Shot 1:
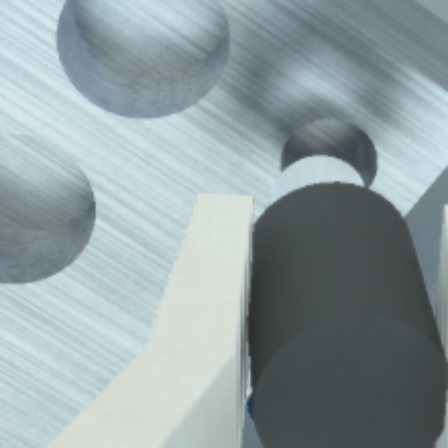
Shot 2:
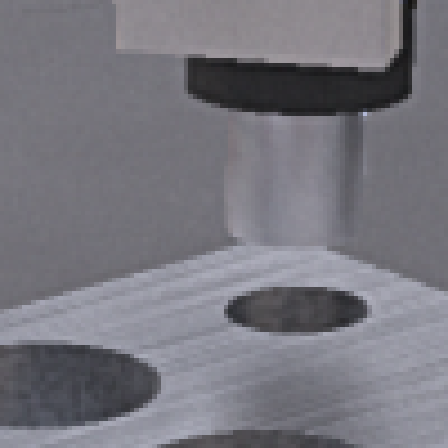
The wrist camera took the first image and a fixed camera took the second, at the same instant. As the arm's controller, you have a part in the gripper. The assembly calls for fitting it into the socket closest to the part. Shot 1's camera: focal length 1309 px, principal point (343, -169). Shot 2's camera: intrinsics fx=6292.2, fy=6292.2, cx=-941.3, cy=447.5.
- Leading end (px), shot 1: (317, 196)
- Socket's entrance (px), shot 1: (329, 163)
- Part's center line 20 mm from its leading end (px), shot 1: (334, 293)
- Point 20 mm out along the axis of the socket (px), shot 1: (336, 248)
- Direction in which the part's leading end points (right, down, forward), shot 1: [-0.11, -0.27, 0.96]
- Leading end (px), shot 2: (293, 231)
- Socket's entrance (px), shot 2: (297, 309)
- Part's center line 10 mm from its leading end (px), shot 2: (297, 123)
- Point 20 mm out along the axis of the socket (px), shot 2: (296, 98)
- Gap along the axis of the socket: 8.1 mm
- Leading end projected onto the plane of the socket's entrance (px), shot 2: (293, 316)
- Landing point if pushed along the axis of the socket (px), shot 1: (315, 164)
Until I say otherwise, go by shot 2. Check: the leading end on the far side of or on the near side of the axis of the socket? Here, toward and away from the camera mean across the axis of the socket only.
Near side
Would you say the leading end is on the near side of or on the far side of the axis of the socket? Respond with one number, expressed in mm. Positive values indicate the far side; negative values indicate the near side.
-1.7
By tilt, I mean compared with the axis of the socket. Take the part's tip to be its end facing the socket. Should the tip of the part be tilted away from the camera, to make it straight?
Yes
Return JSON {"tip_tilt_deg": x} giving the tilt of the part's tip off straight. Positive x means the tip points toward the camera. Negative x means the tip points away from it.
{"tip_tilt_deg": 3}
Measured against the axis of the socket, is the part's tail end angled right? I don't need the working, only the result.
Yes
